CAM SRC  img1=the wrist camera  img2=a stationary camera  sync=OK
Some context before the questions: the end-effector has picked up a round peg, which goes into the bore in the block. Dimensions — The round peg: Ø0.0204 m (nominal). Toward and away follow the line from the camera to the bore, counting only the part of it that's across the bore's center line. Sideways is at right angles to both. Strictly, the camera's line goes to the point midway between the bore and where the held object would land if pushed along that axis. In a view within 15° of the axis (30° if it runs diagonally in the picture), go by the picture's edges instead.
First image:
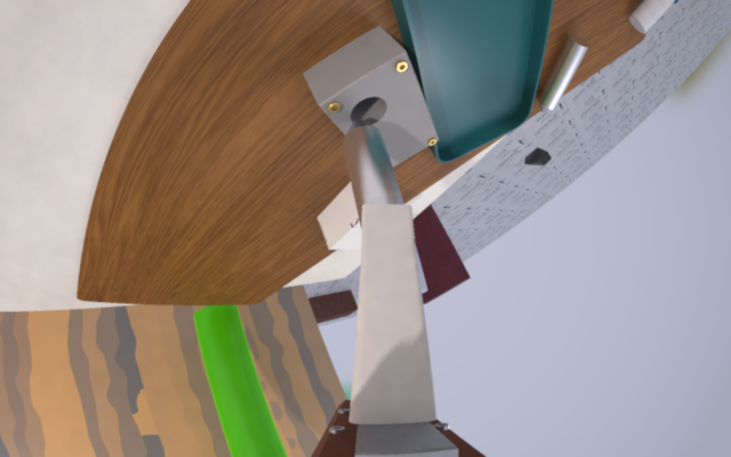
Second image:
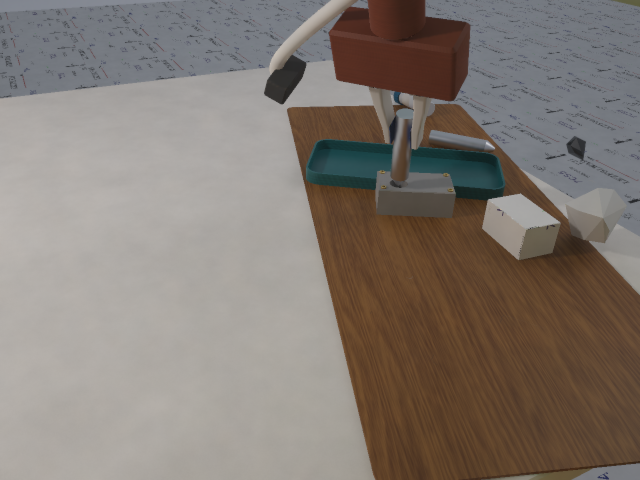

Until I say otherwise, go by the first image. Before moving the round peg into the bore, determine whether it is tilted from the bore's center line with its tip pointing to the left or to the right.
Right
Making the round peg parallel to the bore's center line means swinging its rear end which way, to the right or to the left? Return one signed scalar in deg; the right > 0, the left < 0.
11
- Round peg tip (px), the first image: (357, 122)
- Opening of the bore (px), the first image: (368, 112)
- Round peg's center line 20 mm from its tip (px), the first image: (365, 151)
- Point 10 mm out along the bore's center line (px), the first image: (376, 124)
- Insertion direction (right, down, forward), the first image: [-0.38, -0.84, 0.39]
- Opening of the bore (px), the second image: (398, 183)
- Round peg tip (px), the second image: (398, 184)
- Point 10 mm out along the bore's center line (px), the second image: (399, 175)
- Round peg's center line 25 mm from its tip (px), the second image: (400, 166)
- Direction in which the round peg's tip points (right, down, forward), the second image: [0.00, 0.73, 0.69]
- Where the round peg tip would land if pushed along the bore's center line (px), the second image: (398, 186)
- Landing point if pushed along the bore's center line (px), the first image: (355, 118)
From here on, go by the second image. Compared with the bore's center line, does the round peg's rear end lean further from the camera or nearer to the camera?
Nearer
